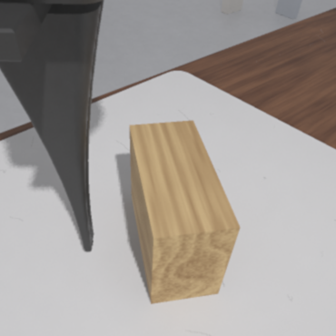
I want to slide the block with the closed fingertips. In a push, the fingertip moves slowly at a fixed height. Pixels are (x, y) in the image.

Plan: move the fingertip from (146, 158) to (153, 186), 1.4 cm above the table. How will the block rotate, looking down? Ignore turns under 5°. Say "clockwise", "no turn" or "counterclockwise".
no turn
